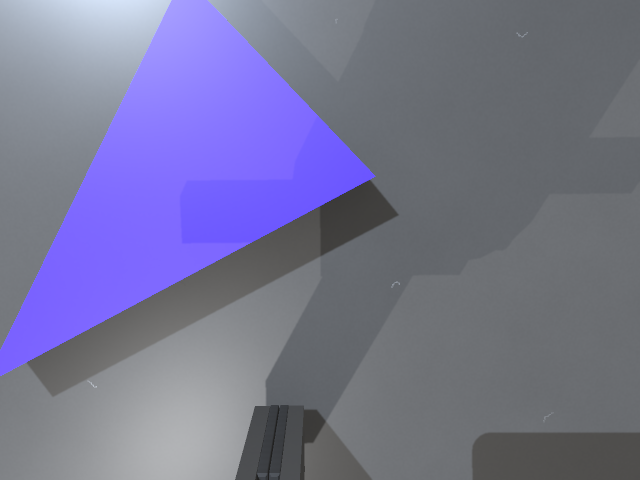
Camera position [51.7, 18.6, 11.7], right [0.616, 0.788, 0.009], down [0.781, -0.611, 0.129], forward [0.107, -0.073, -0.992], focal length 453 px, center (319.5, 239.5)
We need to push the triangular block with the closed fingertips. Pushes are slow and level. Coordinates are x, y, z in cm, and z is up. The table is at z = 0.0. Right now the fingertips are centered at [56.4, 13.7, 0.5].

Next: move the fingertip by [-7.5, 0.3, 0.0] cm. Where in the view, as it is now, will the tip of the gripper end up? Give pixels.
[96, 205]

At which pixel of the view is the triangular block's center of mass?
[186, 186]

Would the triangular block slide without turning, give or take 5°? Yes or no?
No
